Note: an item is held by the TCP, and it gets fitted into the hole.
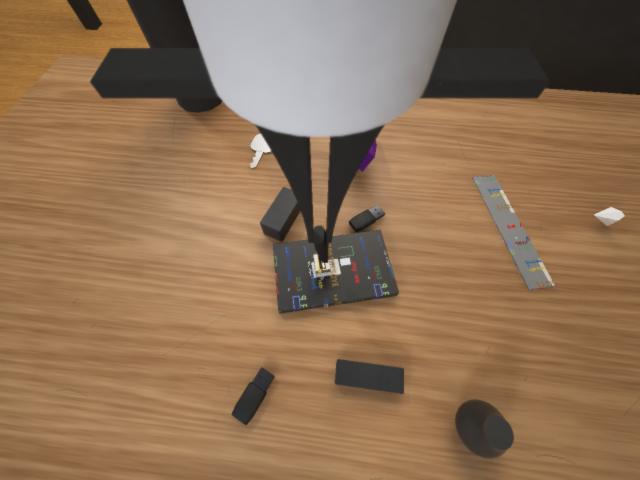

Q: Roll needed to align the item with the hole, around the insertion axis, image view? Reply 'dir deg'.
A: ccw 8.7

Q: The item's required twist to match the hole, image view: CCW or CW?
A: CCW

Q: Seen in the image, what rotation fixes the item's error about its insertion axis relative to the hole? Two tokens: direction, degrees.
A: anticlockwise 8.7

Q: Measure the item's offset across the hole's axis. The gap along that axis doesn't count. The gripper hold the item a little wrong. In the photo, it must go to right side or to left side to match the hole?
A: Left side

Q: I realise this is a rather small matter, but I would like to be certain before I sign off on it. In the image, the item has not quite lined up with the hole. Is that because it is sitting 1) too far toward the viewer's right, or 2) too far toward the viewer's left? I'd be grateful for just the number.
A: 1

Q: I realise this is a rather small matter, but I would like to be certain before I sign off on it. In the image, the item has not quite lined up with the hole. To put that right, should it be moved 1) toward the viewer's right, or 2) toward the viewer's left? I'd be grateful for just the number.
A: 2

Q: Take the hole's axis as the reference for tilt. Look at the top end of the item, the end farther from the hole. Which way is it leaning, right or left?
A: Left

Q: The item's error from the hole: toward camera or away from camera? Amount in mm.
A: Toward camera, 2.3 mm.
